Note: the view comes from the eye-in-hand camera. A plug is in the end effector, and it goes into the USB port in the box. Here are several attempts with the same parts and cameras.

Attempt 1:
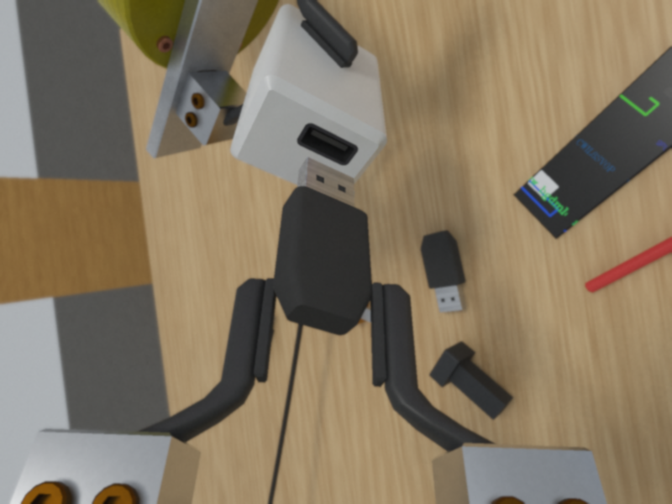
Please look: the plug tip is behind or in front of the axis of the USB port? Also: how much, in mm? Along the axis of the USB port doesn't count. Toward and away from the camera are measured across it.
0.0 mm
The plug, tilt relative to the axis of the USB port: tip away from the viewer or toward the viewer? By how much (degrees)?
0°

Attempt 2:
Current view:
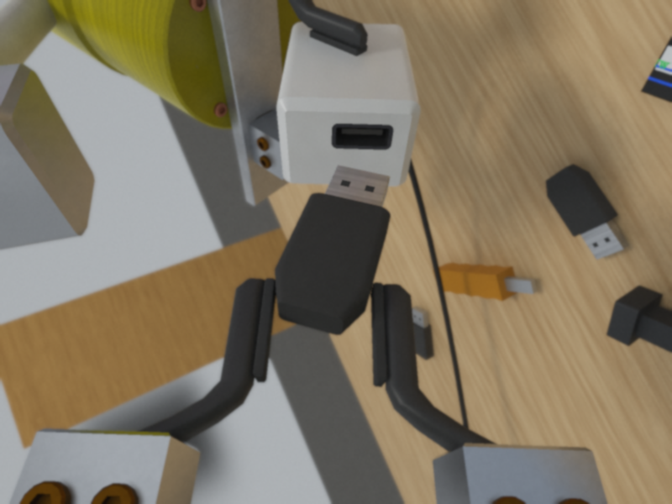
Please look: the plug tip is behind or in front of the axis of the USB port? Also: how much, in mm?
Behind, 2.5 mm
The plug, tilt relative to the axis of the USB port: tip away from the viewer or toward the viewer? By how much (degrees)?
Away, 2°

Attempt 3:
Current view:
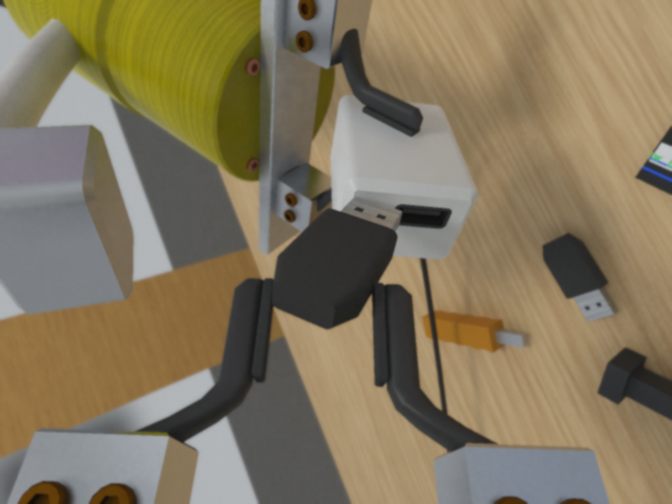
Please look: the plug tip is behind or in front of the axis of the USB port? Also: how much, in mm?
In front, 7.7 mm
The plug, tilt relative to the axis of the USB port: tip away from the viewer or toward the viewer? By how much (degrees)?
Away, 21°

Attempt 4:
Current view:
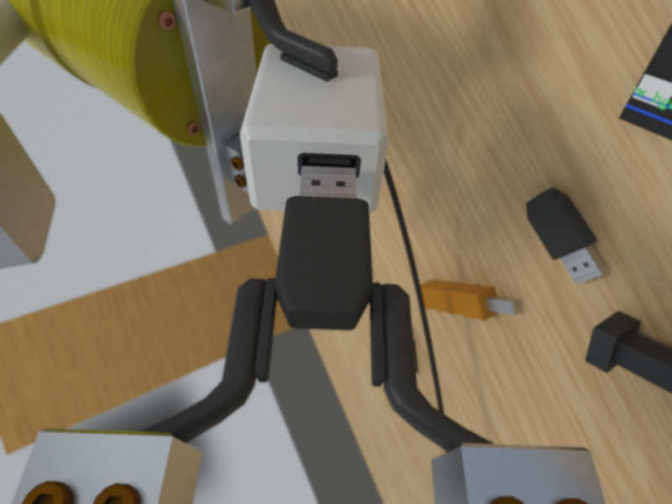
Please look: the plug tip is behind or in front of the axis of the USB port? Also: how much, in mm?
0.0 mm
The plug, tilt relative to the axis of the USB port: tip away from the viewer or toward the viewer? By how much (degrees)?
0°

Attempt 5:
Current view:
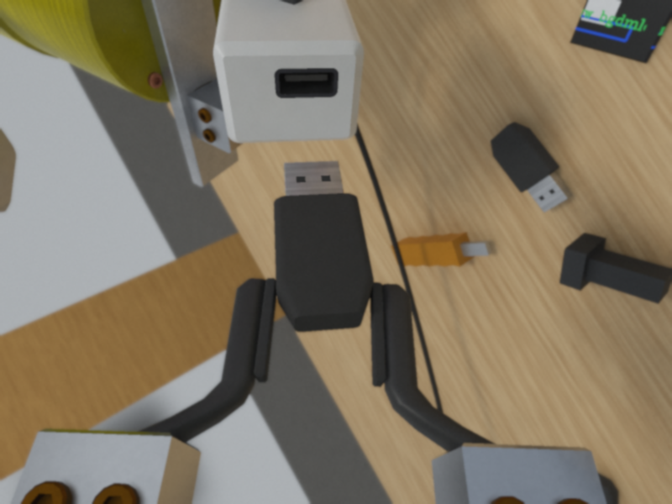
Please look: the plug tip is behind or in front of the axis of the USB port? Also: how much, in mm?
Behind, 10.7 mm
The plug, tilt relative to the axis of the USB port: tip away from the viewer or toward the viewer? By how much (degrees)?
Toward, 3°

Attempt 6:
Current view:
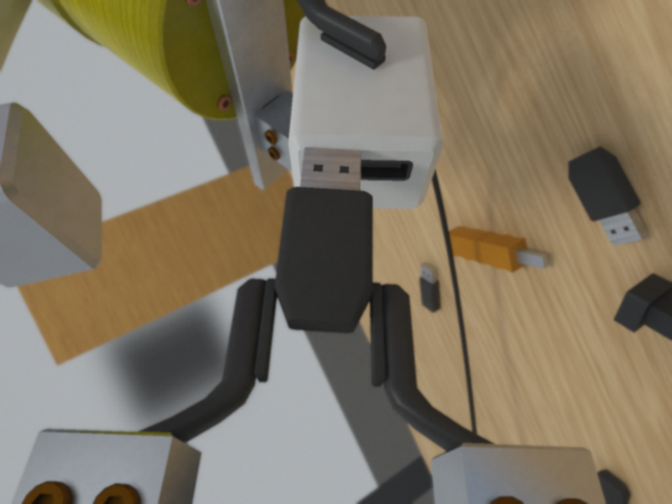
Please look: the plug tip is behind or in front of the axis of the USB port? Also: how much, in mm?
In front, 5.8 mm
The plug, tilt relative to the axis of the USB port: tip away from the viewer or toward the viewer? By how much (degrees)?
0°

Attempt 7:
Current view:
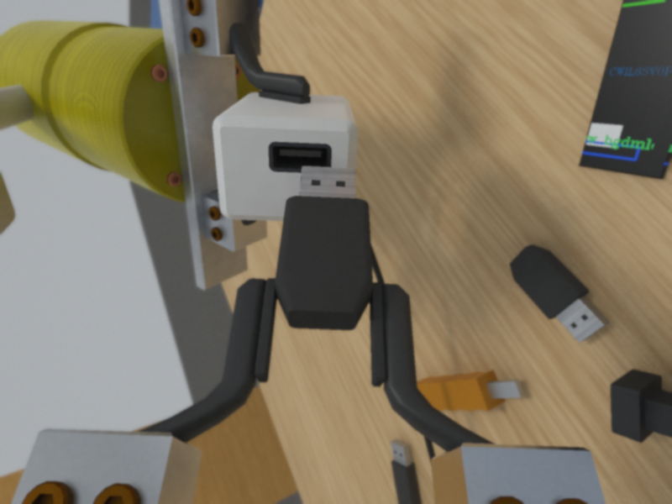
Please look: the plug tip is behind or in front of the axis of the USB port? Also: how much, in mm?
Behind, 2.0 mm
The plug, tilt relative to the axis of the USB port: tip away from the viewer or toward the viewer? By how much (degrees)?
Toward, 22°

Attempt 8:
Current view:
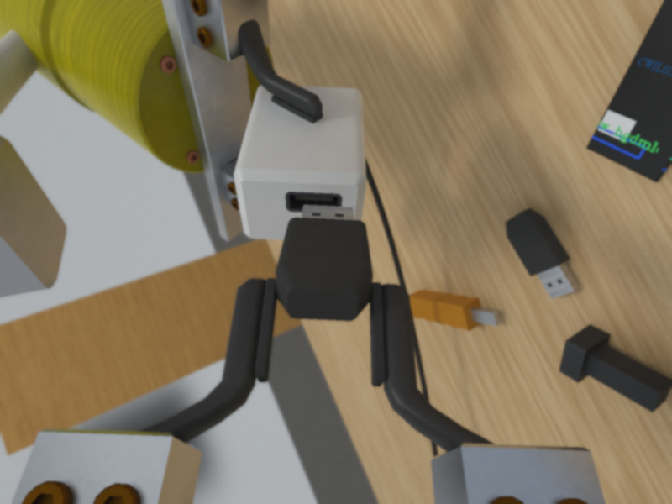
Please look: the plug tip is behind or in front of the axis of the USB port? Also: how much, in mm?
In front, 2.2 mm
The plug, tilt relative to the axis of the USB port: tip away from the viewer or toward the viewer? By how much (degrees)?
Away, 21°
